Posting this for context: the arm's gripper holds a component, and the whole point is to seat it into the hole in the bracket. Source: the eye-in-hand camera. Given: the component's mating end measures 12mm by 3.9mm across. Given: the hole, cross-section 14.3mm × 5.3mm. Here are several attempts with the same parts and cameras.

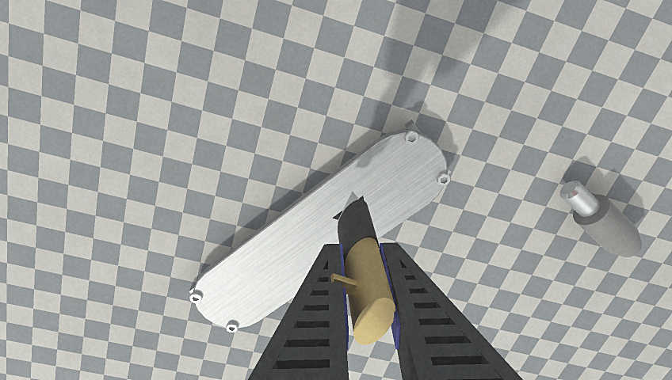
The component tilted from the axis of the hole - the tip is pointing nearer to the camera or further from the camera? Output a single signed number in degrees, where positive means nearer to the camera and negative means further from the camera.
0
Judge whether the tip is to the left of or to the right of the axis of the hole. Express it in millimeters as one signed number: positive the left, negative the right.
0.4
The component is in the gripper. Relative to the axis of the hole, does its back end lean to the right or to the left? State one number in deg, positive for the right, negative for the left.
2

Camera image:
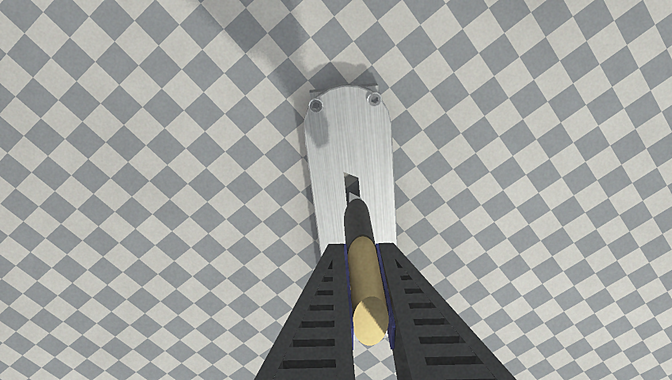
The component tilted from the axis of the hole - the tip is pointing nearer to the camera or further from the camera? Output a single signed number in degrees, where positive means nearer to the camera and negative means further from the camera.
0
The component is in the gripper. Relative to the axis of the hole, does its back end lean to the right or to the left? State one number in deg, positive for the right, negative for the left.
0

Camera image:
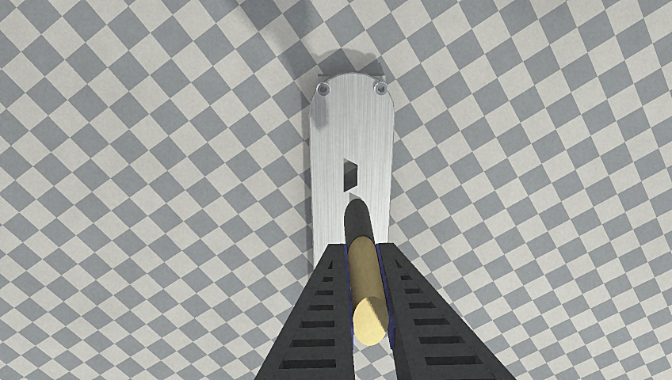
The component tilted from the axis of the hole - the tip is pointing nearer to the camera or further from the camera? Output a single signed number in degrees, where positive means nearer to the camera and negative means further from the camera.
0
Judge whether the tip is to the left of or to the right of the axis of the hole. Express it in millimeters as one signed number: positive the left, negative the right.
0.0
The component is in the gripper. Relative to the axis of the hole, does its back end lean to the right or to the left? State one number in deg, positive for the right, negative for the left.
0

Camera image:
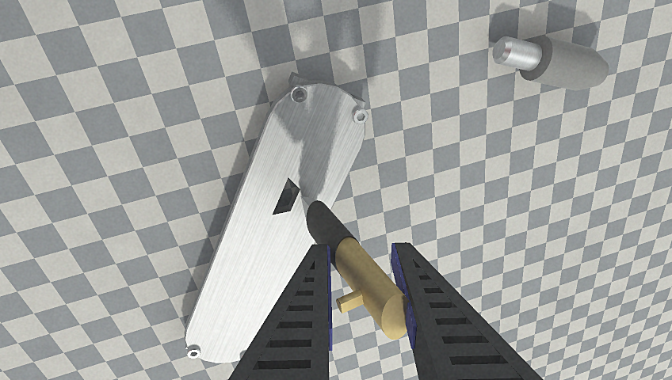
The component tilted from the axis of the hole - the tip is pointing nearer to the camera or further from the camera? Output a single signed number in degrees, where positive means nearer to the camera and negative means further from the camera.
-1
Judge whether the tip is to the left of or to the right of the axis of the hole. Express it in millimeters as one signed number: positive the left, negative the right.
-5.3
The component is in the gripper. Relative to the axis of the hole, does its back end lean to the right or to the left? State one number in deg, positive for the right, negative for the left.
10

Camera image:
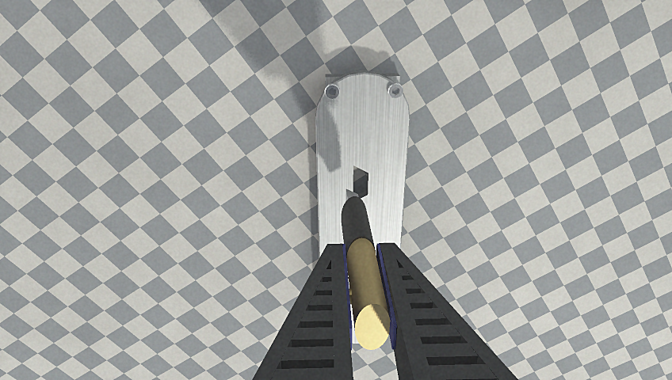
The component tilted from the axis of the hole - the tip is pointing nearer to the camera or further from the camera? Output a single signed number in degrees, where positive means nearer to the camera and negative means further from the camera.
2
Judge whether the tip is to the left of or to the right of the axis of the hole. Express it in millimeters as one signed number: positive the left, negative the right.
4.0
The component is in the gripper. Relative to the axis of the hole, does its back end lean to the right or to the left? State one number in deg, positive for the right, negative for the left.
1

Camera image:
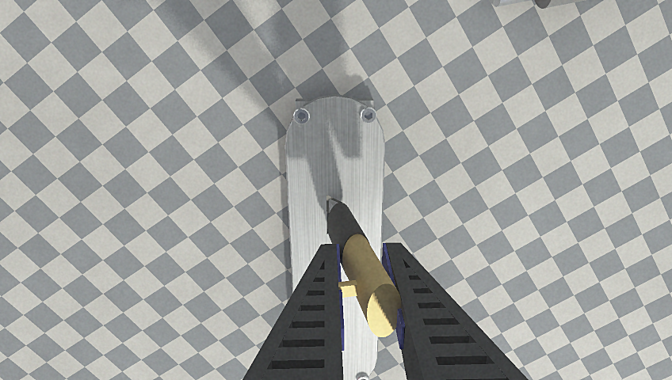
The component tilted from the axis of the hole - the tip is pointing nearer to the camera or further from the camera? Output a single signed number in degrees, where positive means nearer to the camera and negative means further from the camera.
-1
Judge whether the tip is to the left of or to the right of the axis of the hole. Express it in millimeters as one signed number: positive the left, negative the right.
0.0
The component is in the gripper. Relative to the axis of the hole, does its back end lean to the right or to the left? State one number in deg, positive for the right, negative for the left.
10

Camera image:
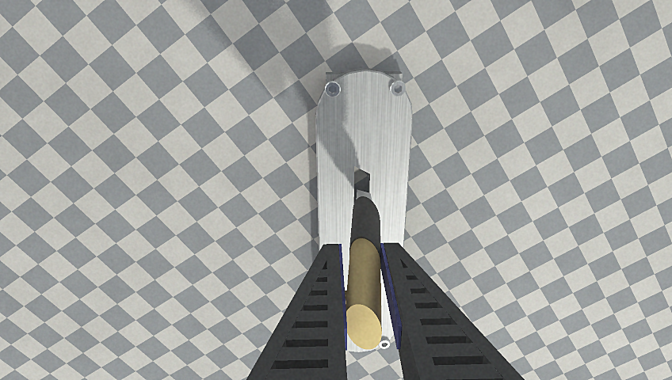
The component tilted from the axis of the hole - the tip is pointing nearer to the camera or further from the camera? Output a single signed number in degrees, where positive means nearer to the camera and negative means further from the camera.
2
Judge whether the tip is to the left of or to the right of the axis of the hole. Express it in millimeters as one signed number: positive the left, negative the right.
-0.5
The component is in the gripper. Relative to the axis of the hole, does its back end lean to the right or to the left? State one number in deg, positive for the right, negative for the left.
-6

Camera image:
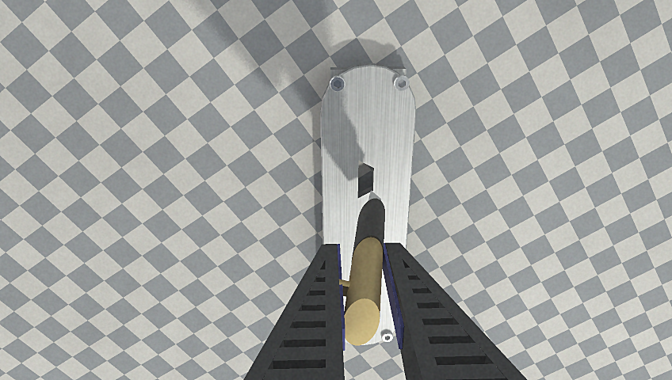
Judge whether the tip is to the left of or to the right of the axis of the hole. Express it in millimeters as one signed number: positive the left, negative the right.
-0.3
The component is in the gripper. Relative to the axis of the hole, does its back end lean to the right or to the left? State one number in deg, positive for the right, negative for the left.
-8
